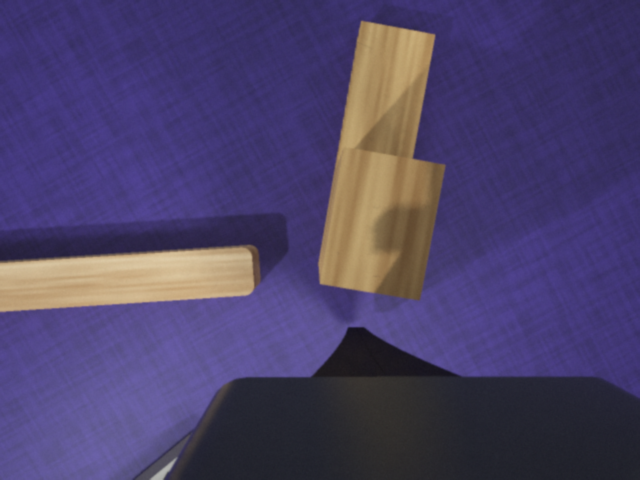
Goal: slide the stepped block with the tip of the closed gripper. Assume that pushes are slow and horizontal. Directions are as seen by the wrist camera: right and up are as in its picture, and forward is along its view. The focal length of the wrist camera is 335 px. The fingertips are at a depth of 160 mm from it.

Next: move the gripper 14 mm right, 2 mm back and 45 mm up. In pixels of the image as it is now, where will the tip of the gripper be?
(386, 242)

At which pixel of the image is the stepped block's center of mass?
(372, 190)

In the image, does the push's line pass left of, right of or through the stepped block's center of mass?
Right of it

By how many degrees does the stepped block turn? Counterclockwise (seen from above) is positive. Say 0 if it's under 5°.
11

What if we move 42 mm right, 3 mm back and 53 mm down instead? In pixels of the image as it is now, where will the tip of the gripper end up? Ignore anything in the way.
(445, 453)
